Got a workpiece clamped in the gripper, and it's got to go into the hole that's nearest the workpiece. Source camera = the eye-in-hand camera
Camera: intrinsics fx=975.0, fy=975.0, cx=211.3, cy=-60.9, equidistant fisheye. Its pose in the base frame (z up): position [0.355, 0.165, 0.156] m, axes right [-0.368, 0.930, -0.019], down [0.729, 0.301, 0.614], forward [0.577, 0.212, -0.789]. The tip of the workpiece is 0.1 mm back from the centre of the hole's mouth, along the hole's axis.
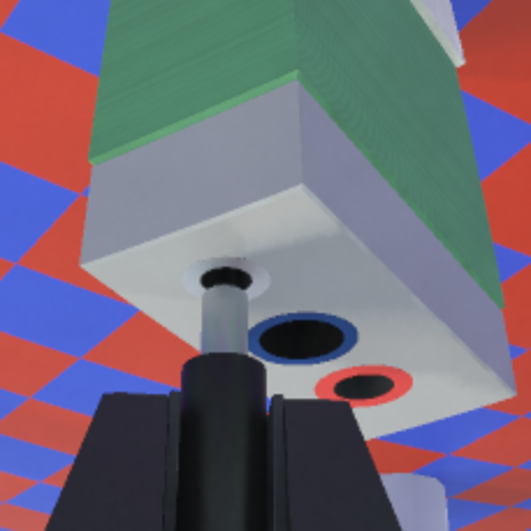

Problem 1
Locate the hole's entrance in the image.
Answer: (226, 280)

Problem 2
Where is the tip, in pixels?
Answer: (225, 291)

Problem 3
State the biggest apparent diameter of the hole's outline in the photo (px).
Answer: 52 px

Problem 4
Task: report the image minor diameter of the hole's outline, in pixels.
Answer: 27 px

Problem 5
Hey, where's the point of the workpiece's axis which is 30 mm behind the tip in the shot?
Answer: (221, 525)

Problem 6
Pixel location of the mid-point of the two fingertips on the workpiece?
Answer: (222, 417)

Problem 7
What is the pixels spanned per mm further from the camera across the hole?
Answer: 4.4

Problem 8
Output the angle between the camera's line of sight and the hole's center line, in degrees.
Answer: 58 degrees

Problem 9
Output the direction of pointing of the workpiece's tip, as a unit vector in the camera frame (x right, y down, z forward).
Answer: [0.02, -0.61, 0.79]

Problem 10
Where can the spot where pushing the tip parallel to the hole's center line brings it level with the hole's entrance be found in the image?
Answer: (225, 290)

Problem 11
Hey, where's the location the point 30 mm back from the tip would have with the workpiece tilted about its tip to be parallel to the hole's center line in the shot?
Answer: (221, 525)

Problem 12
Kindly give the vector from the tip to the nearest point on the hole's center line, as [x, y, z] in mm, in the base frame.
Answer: [-2.2, -0.8, 0.0]

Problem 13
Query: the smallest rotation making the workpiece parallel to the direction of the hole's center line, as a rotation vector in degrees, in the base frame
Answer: [0, 0, 0]

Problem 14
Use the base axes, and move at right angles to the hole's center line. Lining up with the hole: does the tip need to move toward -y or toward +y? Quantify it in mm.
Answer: -y, 1 mm

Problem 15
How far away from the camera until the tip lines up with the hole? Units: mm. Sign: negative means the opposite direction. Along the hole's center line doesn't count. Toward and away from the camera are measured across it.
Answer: -2

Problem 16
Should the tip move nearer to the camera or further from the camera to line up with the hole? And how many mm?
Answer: nearer, 2 mm

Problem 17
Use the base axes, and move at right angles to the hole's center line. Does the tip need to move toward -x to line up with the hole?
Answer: yes
